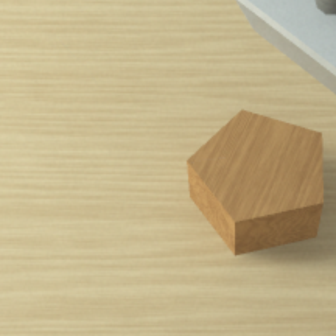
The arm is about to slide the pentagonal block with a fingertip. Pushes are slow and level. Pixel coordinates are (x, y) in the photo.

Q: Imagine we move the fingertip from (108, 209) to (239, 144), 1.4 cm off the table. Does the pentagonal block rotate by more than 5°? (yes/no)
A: yes
